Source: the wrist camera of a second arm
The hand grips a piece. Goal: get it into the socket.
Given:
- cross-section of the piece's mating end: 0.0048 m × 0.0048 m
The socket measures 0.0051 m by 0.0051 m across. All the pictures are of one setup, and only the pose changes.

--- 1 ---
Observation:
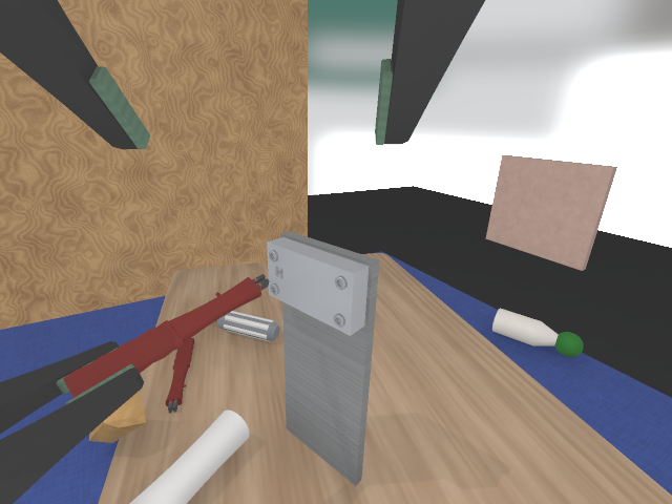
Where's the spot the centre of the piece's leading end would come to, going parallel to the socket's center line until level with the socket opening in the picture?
(279, 274)

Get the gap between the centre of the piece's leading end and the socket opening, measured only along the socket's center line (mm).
8.4 mm

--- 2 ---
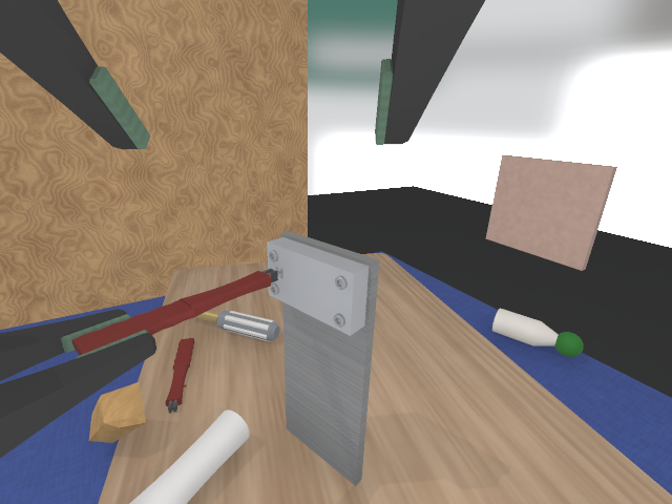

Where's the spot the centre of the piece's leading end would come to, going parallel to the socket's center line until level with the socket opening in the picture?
(279, 272)

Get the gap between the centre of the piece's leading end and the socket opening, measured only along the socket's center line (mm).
2.8 mm

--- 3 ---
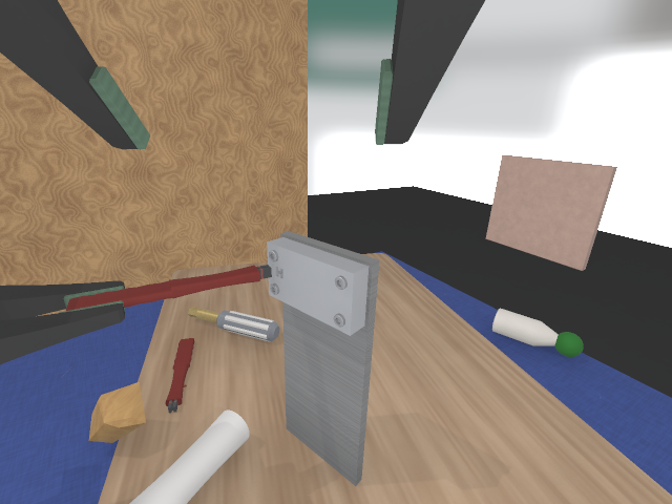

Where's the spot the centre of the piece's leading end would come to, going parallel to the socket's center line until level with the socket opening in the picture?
(273, 269)

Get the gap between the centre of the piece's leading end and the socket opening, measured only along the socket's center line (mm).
2.2 mm

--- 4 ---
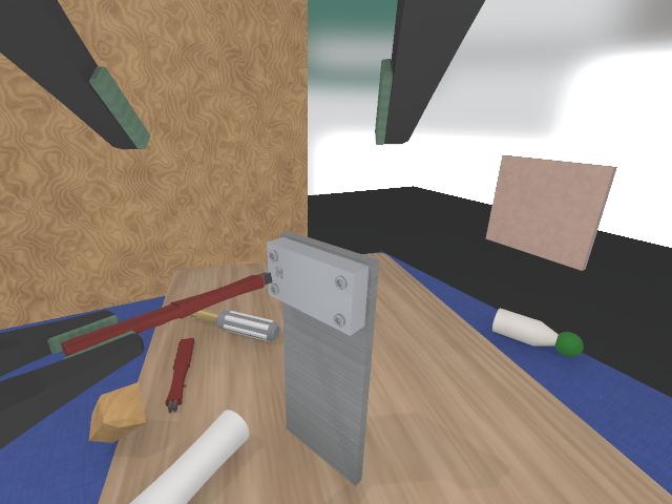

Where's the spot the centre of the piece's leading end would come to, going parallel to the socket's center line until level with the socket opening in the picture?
(277, 273)

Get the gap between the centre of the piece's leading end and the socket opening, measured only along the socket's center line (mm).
5.4 mm

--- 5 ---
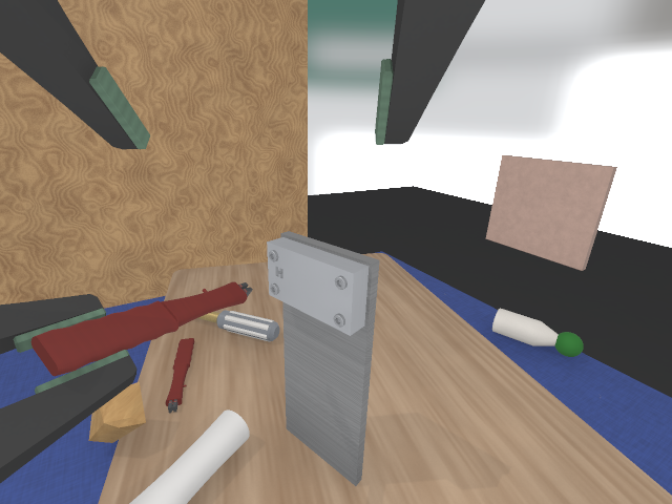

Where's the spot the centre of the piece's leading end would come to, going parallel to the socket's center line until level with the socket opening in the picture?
(277, 277)

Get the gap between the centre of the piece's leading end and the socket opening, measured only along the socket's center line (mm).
17.5 mm

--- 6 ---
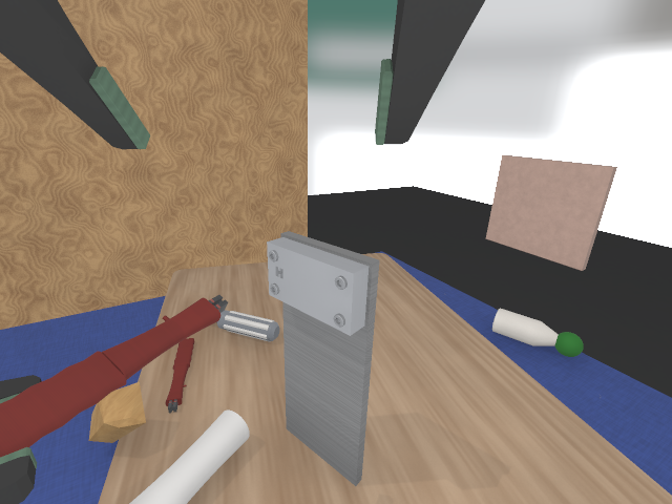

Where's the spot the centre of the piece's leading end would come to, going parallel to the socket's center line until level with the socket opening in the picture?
(292, 273)

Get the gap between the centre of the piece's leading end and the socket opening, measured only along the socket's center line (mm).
36.5 mm

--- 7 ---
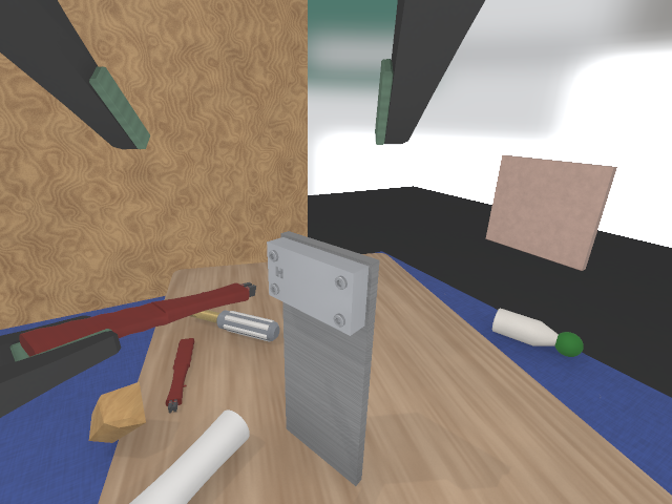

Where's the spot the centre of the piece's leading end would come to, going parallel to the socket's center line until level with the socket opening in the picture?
(278, 278)

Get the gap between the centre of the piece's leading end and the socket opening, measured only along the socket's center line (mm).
15.6 mm

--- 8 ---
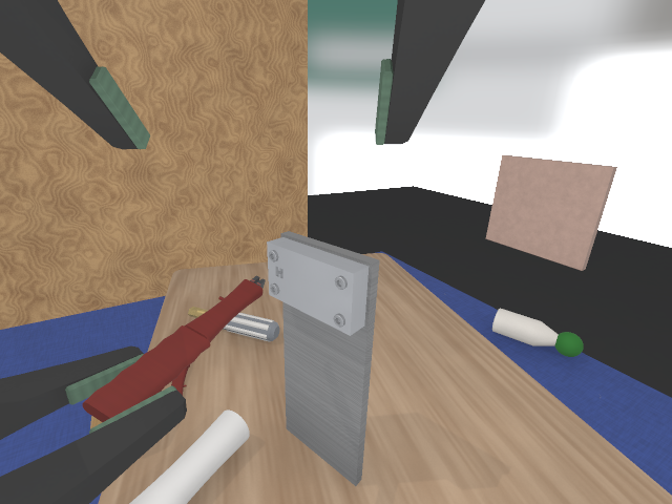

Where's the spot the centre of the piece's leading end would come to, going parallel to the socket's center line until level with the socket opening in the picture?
(280, 273)

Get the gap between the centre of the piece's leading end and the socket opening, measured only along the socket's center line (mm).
12.2 mm
